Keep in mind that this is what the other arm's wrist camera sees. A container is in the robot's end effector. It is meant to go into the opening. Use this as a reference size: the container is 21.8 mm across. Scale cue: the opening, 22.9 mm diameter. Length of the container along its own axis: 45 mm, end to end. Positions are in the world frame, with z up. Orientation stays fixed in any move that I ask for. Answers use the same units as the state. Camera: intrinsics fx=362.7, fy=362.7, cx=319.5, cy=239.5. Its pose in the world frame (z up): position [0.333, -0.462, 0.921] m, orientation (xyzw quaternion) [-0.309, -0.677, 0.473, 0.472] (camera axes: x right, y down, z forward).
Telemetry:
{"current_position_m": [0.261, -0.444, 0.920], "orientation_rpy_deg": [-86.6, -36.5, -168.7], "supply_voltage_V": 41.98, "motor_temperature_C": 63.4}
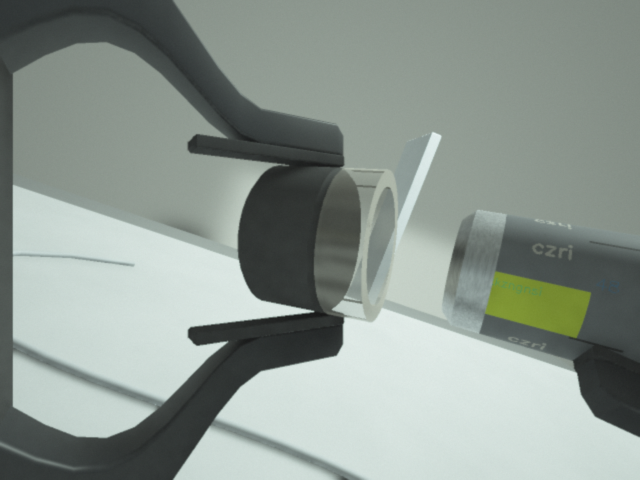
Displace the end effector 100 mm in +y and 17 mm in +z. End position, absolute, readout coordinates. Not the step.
[0.261, -0.344, 0.937]
